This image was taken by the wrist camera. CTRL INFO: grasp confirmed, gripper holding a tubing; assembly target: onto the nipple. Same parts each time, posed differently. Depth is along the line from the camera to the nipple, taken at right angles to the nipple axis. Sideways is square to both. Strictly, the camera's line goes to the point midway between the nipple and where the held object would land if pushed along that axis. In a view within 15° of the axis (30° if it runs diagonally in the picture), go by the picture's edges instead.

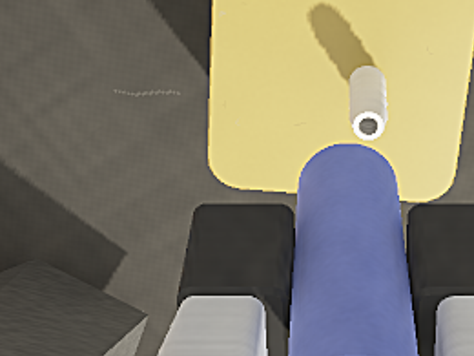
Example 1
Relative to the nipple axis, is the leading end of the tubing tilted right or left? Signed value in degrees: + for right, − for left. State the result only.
-1
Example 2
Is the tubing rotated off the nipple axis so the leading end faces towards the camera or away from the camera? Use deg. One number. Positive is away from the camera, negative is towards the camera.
4
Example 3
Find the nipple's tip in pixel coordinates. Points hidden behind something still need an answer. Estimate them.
[368, 126]
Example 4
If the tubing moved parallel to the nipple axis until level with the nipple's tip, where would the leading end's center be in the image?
[348, 120]
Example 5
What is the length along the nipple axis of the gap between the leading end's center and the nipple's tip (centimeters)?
1.66

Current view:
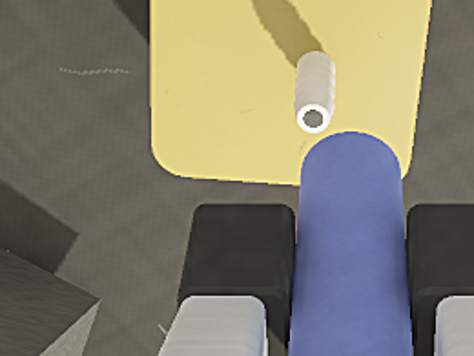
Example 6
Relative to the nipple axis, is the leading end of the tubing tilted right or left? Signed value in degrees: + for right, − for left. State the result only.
0
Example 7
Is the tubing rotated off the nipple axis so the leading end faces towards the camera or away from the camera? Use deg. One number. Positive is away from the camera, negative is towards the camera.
0
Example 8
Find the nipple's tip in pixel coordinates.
[313, 118]
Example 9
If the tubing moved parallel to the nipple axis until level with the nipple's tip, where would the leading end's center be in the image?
[350, 124]
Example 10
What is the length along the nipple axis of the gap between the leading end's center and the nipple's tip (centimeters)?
1.07

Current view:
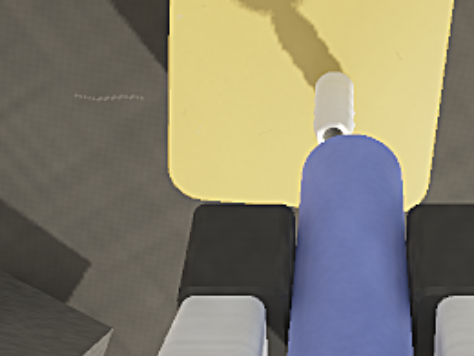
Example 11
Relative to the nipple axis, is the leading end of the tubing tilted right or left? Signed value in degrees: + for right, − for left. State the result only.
0
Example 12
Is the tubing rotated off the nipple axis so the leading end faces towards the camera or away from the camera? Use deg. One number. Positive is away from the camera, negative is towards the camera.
-1
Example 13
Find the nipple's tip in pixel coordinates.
[333, 136]
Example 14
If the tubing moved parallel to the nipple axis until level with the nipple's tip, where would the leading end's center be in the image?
[351, 139]
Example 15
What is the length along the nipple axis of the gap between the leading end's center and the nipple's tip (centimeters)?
0.88

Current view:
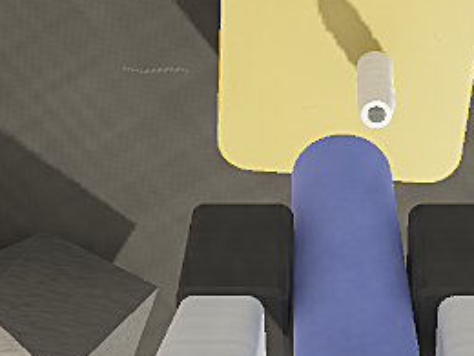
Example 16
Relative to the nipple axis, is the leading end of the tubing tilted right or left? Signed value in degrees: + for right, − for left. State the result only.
-3
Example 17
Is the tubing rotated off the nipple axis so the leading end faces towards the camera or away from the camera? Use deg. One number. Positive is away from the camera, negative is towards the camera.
2
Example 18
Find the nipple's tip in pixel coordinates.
[376, 114]
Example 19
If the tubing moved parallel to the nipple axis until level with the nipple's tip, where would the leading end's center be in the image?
[342, 92]
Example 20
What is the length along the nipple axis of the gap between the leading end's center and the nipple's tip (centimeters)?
1.92

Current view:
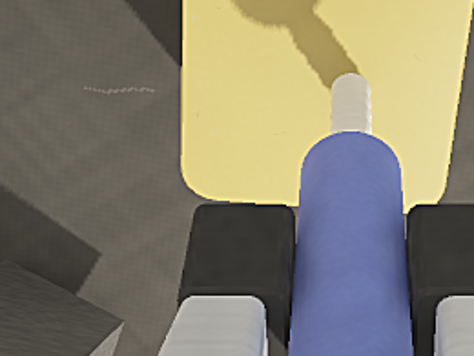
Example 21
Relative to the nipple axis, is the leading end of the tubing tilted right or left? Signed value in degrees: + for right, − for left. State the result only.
0
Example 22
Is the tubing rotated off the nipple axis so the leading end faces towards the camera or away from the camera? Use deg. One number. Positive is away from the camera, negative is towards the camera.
0
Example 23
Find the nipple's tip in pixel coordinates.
[350, 144]
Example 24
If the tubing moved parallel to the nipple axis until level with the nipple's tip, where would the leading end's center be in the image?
[350, 144]
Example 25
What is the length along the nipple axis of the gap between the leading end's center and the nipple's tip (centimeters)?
0.62

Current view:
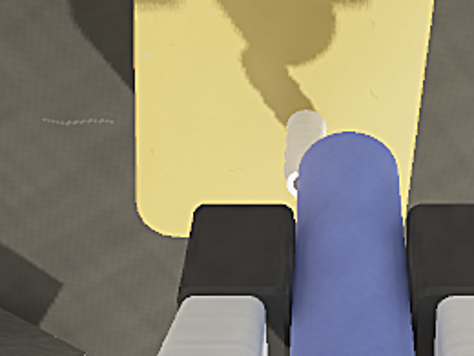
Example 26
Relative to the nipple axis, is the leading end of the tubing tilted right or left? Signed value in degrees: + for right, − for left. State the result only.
0
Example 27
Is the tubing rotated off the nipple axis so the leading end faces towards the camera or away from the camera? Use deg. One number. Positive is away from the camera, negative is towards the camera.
0
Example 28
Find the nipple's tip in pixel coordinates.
[303, 184]
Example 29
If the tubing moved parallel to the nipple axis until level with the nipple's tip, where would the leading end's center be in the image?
[348, 163]
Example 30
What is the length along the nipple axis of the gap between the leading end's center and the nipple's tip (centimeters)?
0.22

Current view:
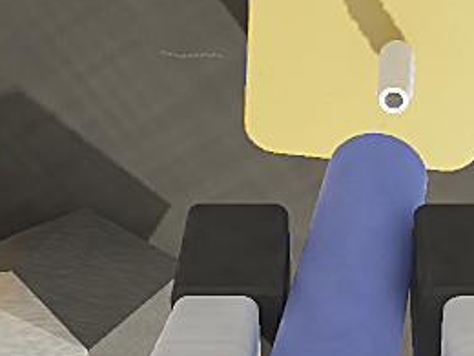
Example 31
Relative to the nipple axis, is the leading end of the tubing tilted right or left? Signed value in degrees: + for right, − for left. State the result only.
4
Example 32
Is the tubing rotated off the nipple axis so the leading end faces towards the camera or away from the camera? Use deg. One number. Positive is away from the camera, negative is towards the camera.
0
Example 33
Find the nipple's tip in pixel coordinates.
[393, 100]
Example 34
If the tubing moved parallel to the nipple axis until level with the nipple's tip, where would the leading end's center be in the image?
[387, 70]
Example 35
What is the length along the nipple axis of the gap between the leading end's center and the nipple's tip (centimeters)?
2.49

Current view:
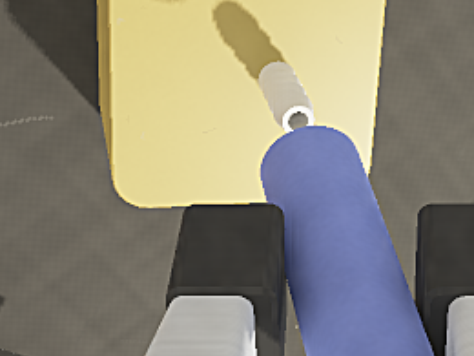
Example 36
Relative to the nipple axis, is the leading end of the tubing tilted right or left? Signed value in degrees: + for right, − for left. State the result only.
5
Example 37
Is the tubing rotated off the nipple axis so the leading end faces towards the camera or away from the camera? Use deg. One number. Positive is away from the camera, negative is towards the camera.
-8
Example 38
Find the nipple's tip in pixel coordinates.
[298, 121]
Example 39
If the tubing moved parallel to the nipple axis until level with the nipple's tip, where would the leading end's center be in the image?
[288, 122]
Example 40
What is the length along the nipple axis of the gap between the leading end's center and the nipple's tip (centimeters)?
1.13
